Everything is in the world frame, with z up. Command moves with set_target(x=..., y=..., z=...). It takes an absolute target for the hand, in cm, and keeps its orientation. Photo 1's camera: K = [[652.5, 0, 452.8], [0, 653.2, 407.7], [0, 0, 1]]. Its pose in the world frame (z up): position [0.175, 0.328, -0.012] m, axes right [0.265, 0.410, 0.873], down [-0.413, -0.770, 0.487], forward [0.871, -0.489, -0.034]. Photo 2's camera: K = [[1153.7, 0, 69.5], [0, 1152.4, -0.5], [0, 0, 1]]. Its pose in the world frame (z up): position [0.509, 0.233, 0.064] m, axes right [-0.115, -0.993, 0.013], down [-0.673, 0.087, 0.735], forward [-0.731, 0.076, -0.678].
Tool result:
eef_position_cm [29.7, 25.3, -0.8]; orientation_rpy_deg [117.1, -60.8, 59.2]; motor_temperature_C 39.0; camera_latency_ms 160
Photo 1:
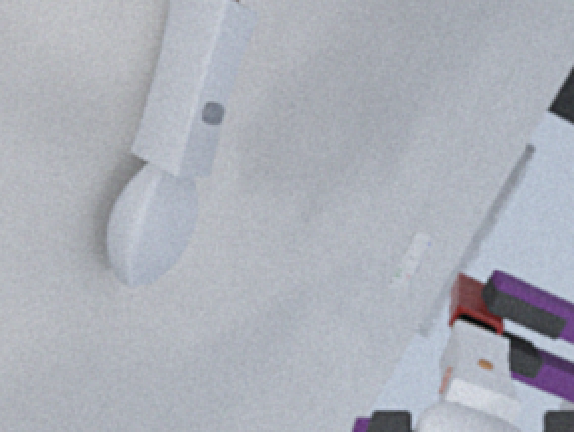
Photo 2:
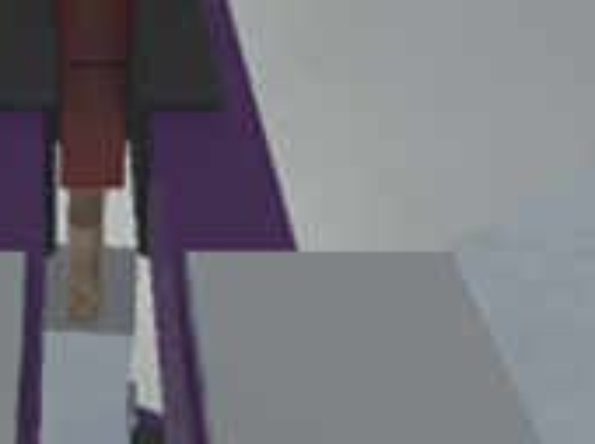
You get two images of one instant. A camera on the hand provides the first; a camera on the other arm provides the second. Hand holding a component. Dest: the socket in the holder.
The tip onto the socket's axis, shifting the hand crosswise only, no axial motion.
set_target(x=29.7, y=25.2, z=-0.6)

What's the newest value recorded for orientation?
[117.1, -60.8, 59.2]
